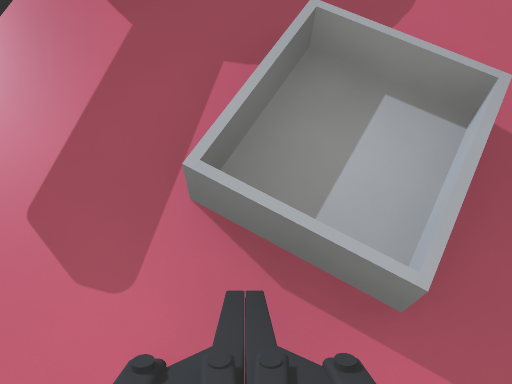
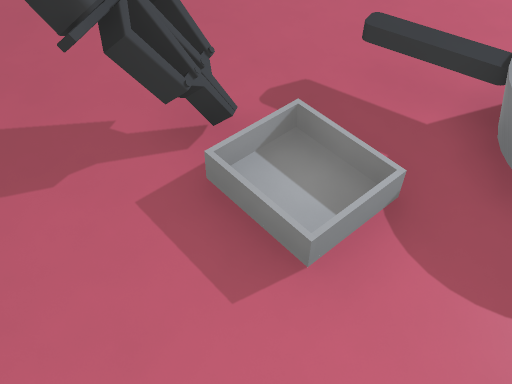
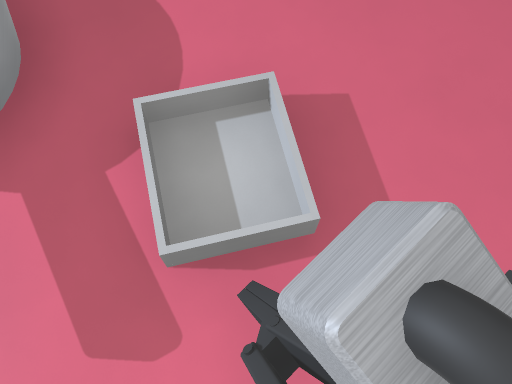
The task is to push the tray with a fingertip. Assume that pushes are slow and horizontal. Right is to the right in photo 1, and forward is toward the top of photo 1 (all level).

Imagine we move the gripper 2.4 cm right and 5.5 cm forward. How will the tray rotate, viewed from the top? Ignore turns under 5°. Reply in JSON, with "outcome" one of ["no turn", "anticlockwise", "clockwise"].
{"outcome": "clockwise"}
